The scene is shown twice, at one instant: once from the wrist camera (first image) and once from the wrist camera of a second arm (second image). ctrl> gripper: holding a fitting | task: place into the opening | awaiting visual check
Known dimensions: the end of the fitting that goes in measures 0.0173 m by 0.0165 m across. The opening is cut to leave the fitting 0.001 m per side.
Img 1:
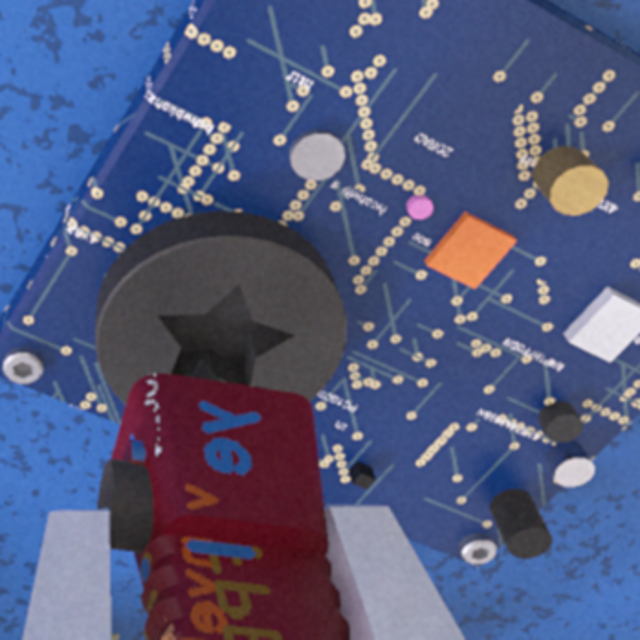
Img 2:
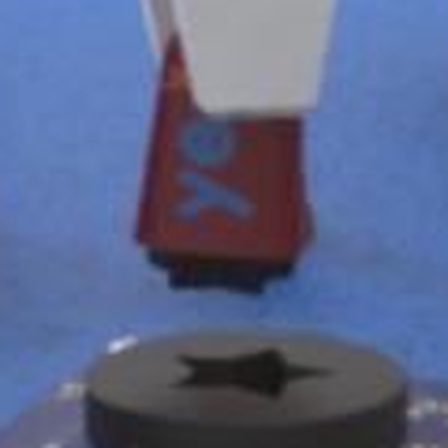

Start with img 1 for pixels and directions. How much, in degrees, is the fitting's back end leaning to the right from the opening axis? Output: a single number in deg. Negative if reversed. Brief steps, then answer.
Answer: Leading end at [204, 408]
30 mm back along its center line: [242, 601]
If it were straight, that would be at [232, 612]
The difference has a component of 12.1 px to the right
At about 9.2 px/mm, that's 12.1 / 9.2 = 1.3 mm
Its back end leans asin(1.3 / 30) = 2° that way, so its leading end points to the left
Answer: 2

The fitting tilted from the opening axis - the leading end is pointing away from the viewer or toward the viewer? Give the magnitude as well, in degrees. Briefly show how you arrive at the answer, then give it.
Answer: Leading end at [204, 408]
30 mm back along its center line: [242, 601]
If it were straight, that would be at [232, 612]
The difference has a component of 9.3 px toward the viewer
At about 6.05 px/mm, that's 9.3 / 6.05 = 1.5 mm
Its back end leans asin(1.5 / 30) = 3° that way, so its leading end points away from the viewer
Answer: away, 3°

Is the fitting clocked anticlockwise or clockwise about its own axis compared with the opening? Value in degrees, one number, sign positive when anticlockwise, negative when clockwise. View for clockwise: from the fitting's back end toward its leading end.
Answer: 16

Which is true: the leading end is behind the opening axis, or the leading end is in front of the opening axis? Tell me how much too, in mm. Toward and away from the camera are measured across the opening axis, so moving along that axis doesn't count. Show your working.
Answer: Img 1: leading end at [204, 408], opening at [221, 343]
Img 2: leading end at [219, 277], opening at [246, 372]
Let g be the gap along the axis, d the offset away from img 1's camera, and s the offset to the right in img 1
s ≈ -3.8 mm
In img 1 it looks 8.3 mm out along the axis: 0.66 g + 0.75 d + 0.02 s = 8.3
In img 2 it looks 10.7 mm out along the axis: 0.96 g - 0.1 d - 0.27 s = 10.7
Solving: g = 10.3 mm, d = 2.1 mm
Answer: behind, 2.1 mm
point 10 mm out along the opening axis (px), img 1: [229, 392]
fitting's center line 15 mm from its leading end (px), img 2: [227, 146]
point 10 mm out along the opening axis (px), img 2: [247, 286]
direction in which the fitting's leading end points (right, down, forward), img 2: [-0.07, 0.92, 0.38]
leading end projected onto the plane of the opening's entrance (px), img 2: [219, 364]
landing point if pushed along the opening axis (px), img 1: [198, 357]
